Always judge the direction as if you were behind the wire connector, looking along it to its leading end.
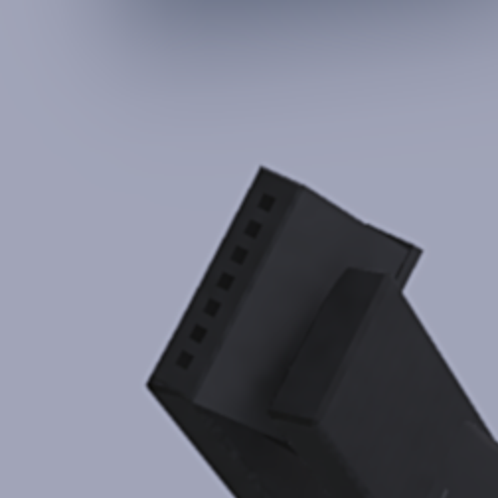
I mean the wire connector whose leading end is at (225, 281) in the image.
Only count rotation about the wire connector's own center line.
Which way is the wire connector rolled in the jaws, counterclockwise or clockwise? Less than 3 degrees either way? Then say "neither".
Counterclockwise
